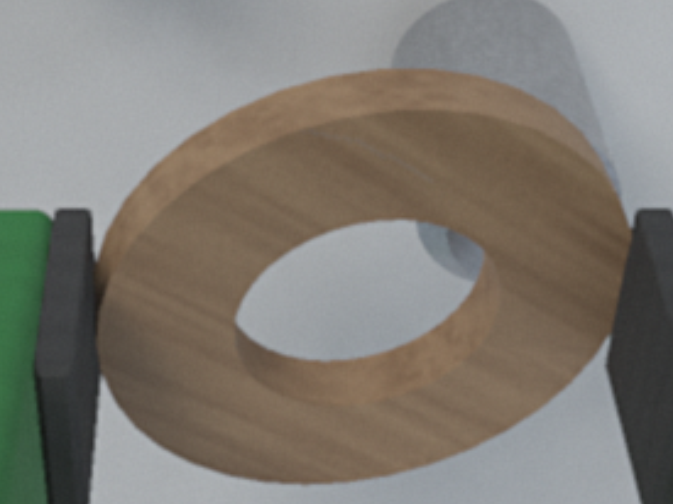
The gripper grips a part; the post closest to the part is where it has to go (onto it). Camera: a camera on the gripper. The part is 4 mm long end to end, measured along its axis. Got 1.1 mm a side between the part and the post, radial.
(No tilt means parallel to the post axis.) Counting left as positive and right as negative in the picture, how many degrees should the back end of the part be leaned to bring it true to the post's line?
6°
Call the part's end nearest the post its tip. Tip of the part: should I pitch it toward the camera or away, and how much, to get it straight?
Away, 6°
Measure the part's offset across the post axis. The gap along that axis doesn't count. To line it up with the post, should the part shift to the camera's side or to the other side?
the other side
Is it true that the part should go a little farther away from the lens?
Yes
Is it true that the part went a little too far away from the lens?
No
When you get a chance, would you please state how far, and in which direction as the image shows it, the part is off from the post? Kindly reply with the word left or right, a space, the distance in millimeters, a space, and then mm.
left 11.7 mm
